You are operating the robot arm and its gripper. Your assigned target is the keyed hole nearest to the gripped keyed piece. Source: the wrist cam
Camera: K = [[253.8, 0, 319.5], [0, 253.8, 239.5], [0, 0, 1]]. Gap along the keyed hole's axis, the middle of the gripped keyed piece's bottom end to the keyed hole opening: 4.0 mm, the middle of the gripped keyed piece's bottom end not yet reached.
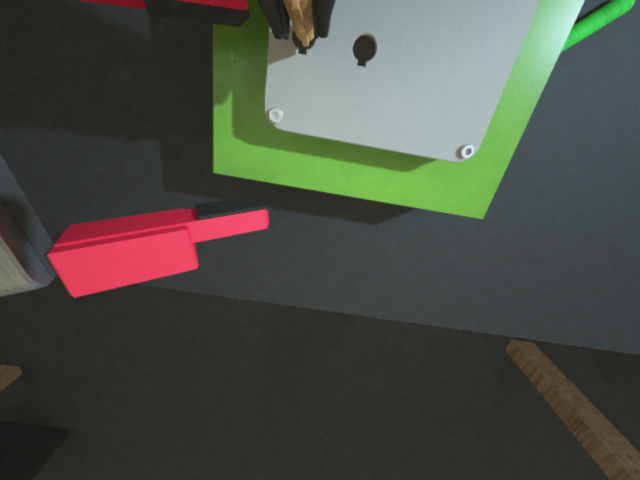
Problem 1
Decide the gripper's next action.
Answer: Twist the gripped keyed piece 11° clockwise, as seen from its rear end. Shift the gripped keyed piece 1 mm to the left and 1 mm toward the bottom of the picture. Then push it straight in.
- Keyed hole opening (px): [303, 35]
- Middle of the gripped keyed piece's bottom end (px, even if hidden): [305, 29]
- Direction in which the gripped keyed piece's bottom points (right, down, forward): [0.04, -0.40, 0.92]
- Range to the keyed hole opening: 12.3 cm
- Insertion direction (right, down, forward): [0.01, -0.42, 0.91]
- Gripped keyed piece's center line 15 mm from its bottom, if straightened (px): [302, 12]
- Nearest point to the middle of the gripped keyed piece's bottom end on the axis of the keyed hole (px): [302, 32]
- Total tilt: 2°
